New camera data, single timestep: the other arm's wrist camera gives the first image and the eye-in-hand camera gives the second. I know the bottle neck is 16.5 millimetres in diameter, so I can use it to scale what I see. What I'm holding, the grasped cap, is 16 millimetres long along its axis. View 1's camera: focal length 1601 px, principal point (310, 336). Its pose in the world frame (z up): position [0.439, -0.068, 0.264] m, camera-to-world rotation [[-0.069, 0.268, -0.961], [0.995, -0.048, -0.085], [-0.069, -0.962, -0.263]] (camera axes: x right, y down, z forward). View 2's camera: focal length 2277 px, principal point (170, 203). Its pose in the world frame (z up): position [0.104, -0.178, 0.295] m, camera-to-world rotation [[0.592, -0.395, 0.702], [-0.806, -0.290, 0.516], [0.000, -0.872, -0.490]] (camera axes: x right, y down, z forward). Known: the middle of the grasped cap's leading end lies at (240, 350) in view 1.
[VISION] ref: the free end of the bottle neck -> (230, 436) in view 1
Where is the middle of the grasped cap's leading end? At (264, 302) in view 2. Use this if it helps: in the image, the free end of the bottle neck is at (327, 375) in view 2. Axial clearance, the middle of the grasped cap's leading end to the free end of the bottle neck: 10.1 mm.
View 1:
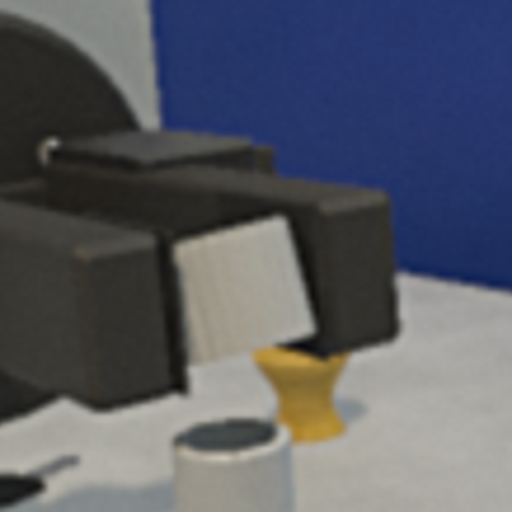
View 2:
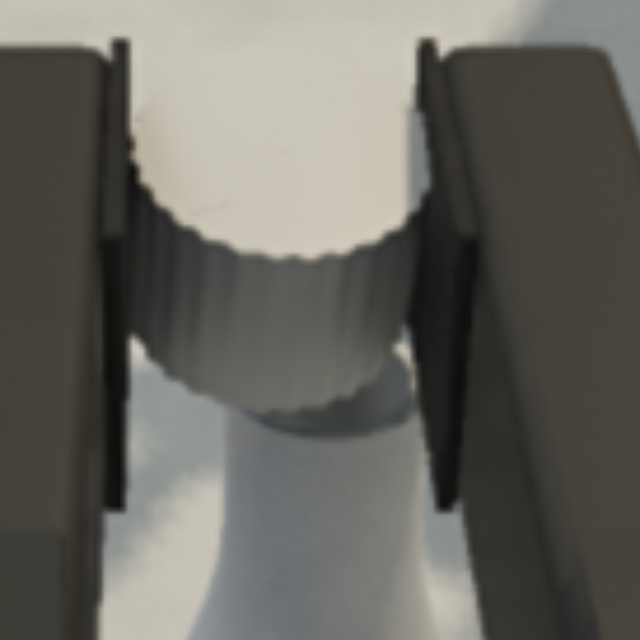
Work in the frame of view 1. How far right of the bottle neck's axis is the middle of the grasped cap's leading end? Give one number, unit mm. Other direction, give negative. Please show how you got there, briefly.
Leading end at (240, 350), bottle neck at (230, 436)
Gap along the axis ≈ 10.1 mm
Pushed straight on, it lands at (246, 419)
Its miss has a component of 16.9 px right
Scale that way ≈ 7.21 px/mm
Offset = 16.9 / 7.21 = 2.3 mm
Final answer: 2.3

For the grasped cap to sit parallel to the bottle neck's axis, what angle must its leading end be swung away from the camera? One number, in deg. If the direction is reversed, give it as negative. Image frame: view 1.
13

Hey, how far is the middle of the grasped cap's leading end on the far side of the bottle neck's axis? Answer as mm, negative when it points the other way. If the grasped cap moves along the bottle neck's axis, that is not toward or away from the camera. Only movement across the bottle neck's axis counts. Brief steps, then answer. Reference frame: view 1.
View 1: leading end at (240, 350), bottle neck at (230, 436)
View 2: leading end at (264, 302), bottle neck at (327, 375)
Let g be the gap along the axis, d the offset away from view 1's camera, and s the offset to the right in view 1
s ≈ 2.3 mm
In view 1 it looks 11.8 mm out along the axis: 0.95 g + 0.32 d = 11.8
In view 2 it looks 5.3 mm out along the axis: 0.83 g - 0.51 d + 0.22 s = 5.3
Solving: g = 10.1 mm, d = 7.0 mm
Final answer: 7.0

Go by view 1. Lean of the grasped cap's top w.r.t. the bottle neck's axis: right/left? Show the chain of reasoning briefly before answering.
Leading end at (240, 350)
10 mm back along its center line: (221, 281)
If it were straight, that would be at (234, 281)
The difference has a component of 12.9 px left
At about 7.23 px/mm, that's 12.9 / 7.23 = 1.8 mm
Its top leans asin(1.8 / 10) = 10° that way, so its leading end points right
Final answer: Left
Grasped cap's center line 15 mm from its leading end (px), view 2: (281, 159)
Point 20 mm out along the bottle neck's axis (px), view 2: (336, 153)
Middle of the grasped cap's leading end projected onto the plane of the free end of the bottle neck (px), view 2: (261, 412)
